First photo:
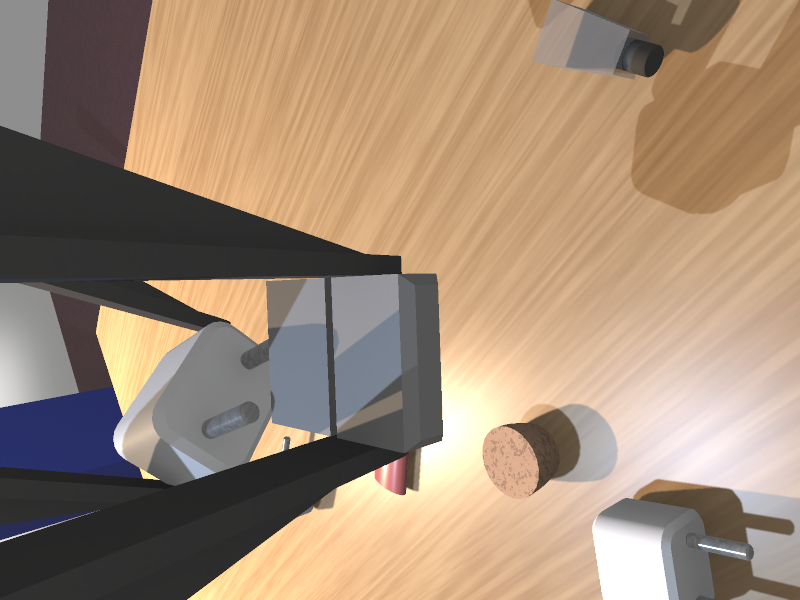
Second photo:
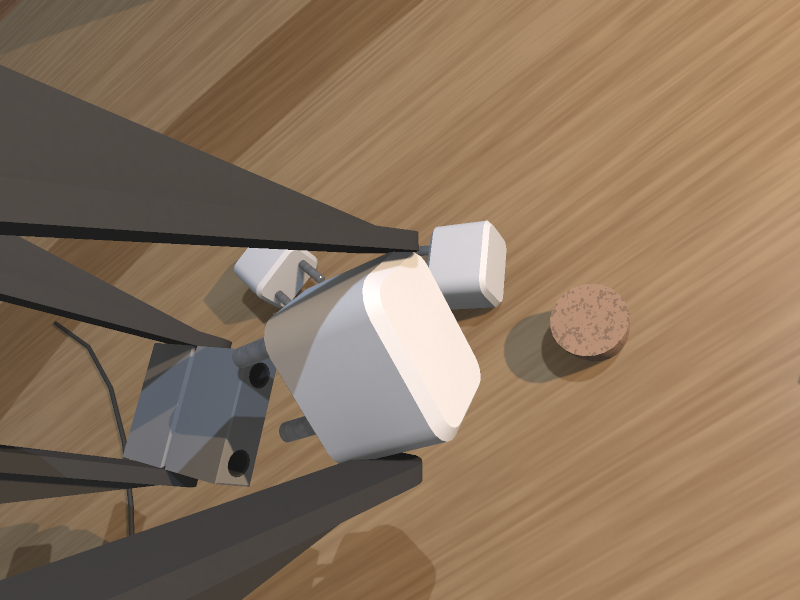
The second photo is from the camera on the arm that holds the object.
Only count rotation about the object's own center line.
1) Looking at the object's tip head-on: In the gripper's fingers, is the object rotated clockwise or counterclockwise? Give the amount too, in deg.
clockwise, 23.4 degrees

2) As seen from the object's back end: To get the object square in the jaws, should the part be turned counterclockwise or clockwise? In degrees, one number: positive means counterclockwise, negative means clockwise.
-23.4

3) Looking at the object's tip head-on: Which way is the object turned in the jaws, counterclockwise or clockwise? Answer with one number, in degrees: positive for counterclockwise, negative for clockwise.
-23.4
